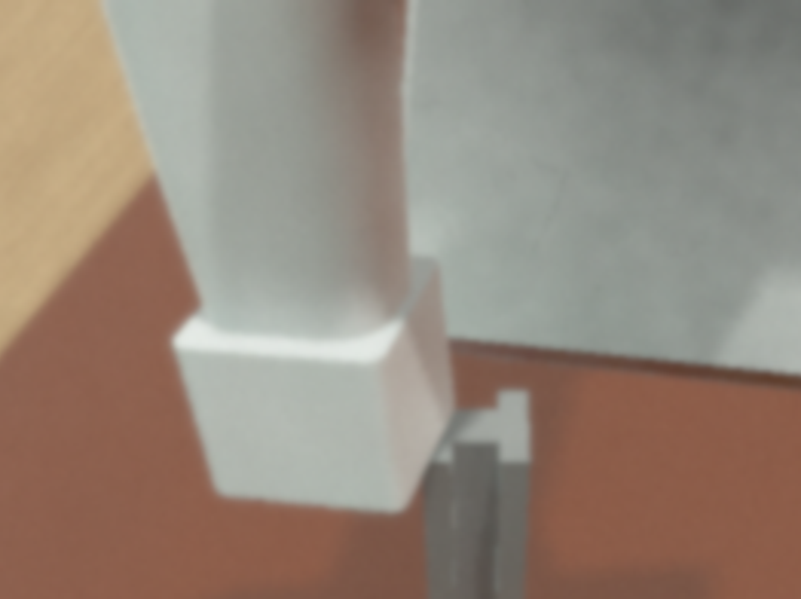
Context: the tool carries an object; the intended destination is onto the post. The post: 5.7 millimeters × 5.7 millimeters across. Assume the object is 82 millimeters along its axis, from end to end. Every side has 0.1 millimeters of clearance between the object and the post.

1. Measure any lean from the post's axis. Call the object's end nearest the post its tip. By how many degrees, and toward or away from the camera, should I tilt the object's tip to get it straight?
8 degrees, away from the camera.
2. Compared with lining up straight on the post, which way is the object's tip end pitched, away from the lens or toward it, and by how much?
Toward the lens, 8°
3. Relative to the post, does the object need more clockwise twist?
No.
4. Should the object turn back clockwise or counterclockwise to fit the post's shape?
counterclockwise
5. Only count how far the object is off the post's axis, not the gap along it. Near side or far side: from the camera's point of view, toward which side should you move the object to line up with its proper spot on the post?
Far side
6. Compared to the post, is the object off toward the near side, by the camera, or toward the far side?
Toward the near side, 2.8 mm.
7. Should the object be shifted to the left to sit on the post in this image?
No
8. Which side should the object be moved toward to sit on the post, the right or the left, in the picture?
right
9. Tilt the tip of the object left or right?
Left
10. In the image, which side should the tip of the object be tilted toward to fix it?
Left
